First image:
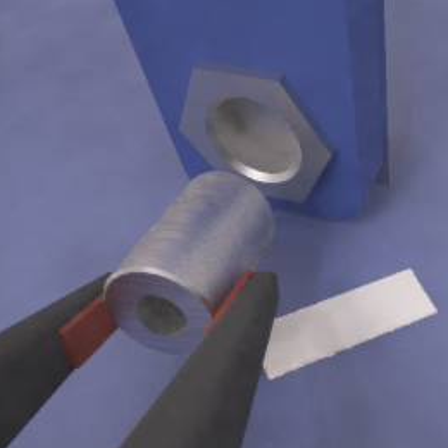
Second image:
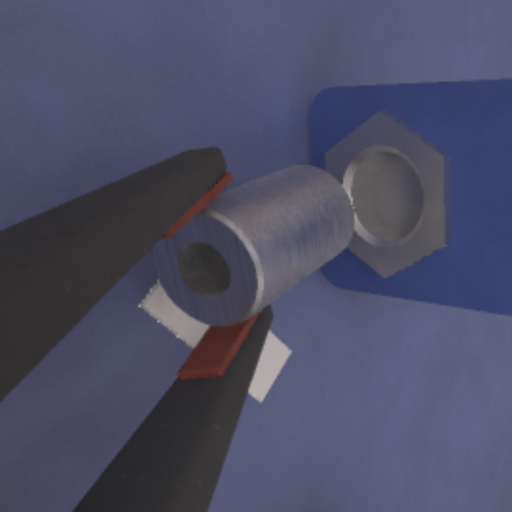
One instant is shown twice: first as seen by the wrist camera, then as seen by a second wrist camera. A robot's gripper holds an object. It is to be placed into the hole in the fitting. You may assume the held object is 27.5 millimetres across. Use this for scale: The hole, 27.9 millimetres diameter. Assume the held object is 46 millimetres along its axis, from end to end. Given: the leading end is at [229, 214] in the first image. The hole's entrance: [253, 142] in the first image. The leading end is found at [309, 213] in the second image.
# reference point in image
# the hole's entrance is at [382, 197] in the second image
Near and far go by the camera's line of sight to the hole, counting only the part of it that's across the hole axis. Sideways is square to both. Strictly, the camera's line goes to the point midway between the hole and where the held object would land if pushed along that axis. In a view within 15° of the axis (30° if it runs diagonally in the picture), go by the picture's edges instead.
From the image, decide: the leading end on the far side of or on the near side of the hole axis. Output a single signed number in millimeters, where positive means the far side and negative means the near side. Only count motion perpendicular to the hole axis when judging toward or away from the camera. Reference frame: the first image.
+3.3
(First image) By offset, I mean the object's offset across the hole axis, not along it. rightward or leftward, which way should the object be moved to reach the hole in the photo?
leftward
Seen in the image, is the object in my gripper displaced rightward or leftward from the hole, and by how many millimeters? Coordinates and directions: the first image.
Rightward, 5.3 mm
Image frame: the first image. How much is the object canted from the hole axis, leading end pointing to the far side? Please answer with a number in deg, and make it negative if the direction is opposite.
+16
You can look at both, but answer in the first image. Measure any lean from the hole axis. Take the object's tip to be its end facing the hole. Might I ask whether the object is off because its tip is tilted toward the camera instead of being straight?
No
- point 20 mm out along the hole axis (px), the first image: [225, 184]
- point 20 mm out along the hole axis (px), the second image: [339, 204]
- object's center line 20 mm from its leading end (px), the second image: [270, 234]
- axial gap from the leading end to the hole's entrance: 26.1 mm
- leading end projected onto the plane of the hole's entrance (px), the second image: [367, 203]
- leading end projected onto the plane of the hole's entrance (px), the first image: [264, 158]
